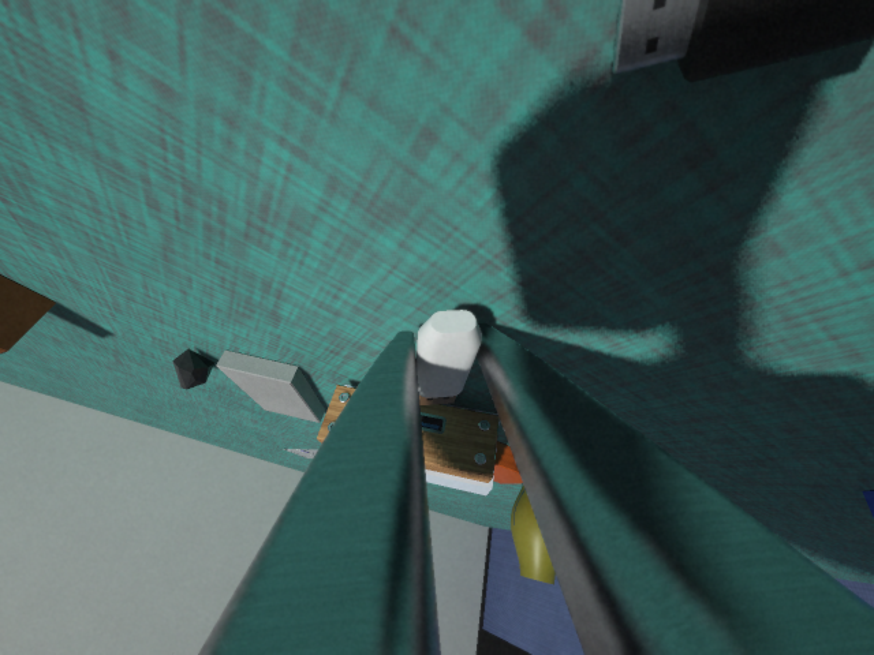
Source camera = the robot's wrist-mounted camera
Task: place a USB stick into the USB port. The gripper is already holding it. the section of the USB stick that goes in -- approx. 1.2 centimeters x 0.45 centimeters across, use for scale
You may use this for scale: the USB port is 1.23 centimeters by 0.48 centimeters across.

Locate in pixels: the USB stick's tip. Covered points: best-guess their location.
(435, 398)
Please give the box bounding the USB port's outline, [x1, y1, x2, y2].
[411, 413, 443, 431]
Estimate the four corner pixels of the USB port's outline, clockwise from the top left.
(414, 413), (443, 419), (441, 431), (411, 425)
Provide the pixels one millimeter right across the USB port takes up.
2.5
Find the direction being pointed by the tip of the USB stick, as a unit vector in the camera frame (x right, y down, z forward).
[-0.05, 0.51, 0.86]
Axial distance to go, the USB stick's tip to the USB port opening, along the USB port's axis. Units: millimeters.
24.0 mm
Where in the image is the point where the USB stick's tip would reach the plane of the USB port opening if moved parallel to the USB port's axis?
(436, 420)
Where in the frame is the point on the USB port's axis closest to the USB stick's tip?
(425, 400)
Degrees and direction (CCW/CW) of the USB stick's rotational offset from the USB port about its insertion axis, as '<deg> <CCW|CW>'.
18 CCW
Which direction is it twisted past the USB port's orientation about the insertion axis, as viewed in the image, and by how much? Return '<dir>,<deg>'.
counterclockwise,18
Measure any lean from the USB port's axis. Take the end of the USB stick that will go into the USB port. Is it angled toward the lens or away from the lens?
Away from the lens
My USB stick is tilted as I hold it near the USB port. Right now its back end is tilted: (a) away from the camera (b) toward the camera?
b
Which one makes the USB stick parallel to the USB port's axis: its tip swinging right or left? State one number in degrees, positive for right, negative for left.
+5
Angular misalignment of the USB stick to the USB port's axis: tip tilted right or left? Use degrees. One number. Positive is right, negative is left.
-5
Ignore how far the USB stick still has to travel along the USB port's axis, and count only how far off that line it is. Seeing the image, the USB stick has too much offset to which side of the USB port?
The right
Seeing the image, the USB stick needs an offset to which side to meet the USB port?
The left
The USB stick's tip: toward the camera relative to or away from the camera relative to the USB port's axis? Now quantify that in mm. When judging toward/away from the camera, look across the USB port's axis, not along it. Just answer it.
Away, 0.4 mm
